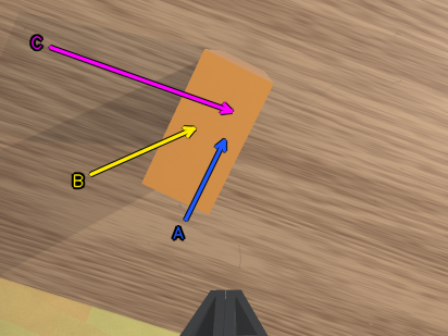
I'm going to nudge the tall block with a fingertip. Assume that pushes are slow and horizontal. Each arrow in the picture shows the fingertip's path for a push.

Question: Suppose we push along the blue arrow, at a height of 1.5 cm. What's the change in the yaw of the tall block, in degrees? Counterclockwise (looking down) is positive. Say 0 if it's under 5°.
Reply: 11

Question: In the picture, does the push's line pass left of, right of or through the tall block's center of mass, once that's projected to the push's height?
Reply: Right of it

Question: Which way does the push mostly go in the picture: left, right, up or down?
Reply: up
